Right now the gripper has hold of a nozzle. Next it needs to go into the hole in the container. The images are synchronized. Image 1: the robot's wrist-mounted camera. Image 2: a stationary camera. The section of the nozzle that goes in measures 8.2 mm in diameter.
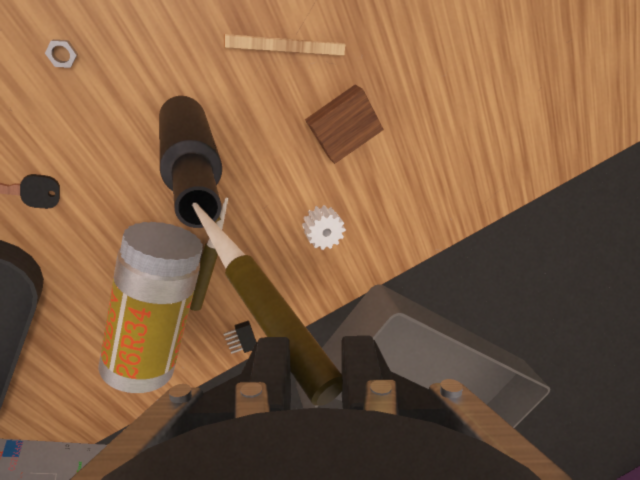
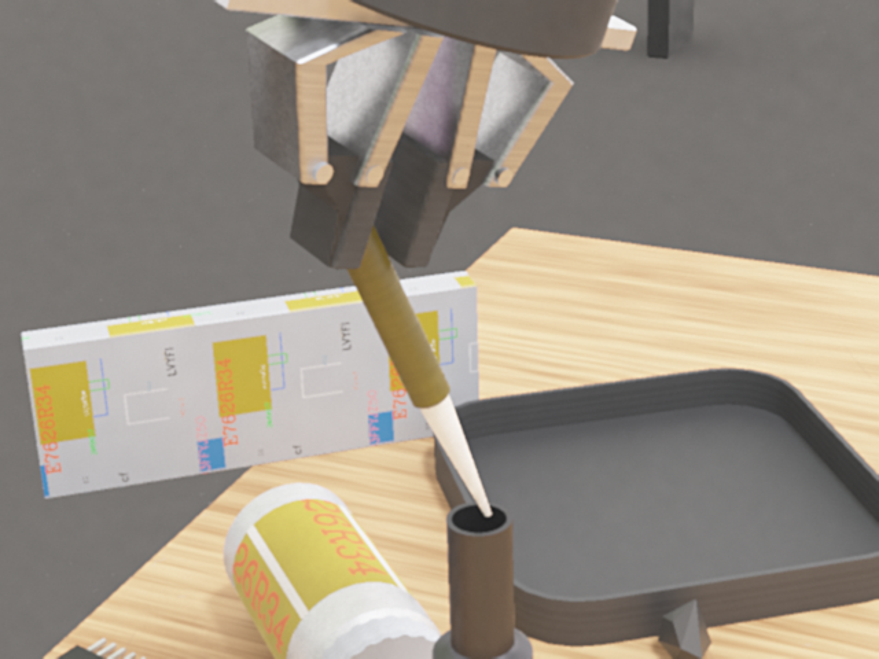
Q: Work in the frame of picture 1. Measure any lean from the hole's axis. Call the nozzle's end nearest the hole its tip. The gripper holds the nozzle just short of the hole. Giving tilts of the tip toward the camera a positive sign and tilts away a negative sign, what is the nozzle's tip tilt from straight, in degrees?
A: +13°
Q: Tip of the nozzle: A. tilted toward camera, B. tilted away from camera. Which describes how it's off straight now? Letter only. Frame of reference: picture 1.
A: A
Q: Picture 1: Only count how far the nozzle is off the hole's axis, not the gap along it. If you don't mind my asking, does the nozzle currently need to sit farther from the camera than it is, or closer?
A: farther
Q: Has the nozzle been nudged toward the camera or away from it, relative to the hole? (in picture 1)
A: Toward it
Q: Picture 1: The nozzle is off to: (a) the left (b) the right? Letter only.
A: a
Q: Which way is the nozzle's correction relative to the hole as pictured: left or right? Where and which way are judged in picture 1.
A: Right
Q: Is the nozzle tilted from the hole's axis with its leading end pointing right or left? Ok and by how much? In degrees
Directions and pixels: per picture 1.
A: 17° left
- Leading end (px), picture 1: [194, 204]
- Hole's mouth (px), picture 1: [198, 207]
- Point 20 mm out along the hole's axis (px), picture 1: [202, 231]
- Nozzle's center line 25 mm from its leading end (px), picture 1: [222, 243]
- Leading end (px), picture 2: [488, 514]
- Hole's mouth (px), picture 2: [479, 518]
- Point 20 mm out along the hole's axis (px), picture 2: [477, 451]
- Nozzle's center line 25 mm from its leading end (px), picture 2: [451, 438]
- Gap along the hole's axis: 2 mm
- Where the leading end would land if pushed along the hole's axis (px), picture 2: [488, 520]
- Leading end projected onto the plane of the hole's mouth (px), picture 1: [194, 202]
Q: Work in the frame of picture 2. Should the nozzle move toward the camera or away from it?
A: away
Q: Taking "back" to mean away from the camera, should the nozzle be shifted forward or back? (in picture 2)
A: back
